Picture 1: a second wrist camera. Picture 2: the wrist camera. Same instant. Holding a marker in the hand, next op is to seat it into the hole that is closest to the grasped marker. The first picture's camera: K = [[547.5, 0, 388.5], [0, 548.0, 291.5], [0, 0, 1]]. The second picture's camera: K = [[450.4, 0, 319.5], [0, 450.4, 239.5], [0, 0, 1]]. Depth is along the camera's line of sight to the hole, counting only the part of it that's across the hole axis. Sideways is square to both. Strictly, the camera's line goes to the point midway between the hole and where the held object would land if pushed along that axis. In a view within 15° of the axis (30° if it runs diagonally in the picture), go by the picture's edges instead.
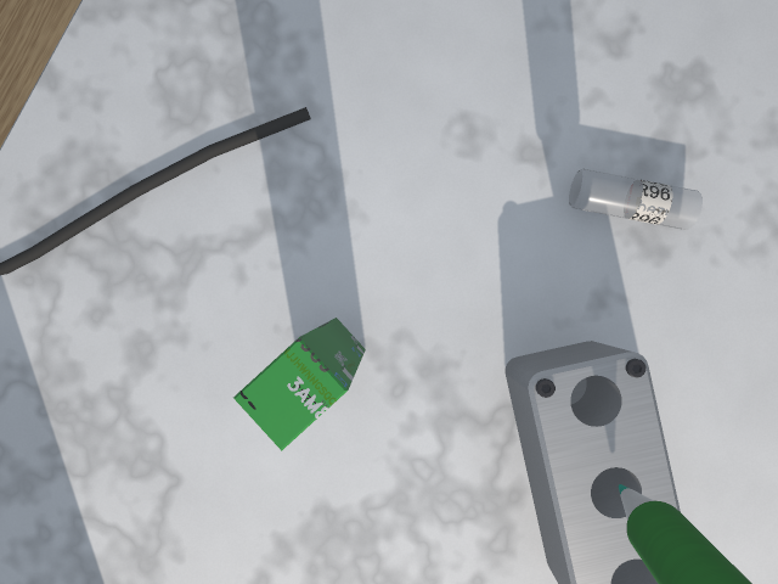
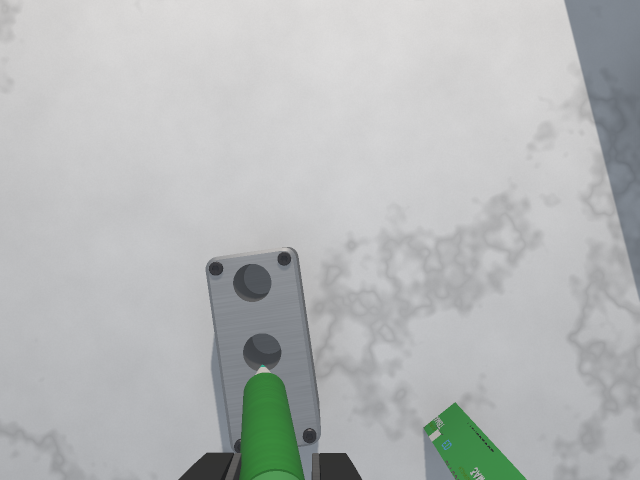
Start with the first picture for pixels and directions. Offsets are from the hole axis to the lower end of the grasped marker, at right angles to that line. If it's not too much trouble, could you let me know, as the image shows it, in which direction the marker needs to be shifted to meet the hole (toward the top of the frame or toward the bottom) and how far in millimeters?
Toward the bottom of the frame, 4.6 mm
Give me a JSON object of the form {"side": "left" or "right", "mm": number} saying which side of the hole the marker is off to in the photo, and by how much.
{"side": "left", "mm": 1.3}
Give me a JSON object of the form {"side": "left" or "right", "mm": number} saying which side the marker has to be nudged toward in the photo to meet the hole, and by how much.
{"side": "right", "mm": 1.3}
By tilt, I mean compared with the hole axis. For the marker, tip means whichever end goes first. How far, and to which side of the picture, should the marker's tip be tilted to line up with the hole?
7° to the left
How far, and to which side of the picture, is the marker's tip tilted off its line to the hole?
7° to the right
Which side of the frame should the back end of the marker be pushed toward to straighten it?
Right
